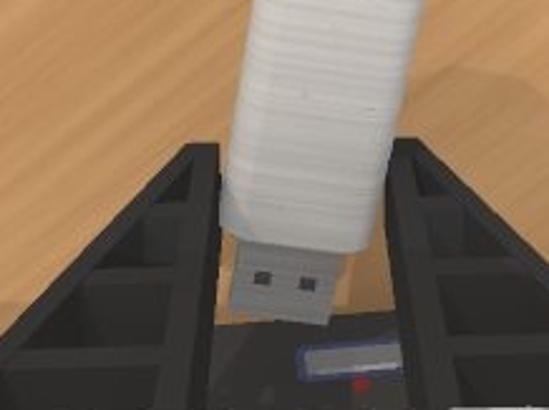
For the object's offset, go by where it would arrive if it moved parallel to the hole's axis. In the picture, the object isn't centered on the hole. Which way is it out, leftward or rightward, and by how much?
Leftward, 9 mm
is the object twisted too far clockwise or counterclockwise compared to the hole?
clockwise
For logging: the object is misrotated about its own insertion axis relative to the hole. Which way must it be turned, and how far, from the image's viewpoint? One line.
counterclockwise 3.6 degrees
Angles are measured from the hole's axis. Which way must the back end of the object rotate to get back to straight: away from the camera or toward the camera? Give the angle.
Away from the camera, 5.4°
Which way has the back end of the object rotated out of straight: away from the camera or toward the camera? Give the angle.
Toward the camera, 5.4°
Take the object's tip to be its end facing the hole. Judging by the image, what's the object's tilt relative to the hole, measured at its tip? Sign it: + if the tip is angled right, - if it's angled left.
-11.8°
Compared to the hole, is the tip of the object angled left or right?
Left.
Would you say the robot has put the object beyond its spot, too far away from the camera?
Yes
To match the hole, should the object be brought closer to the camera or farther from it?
Closer
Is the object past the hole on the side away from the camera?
Yes
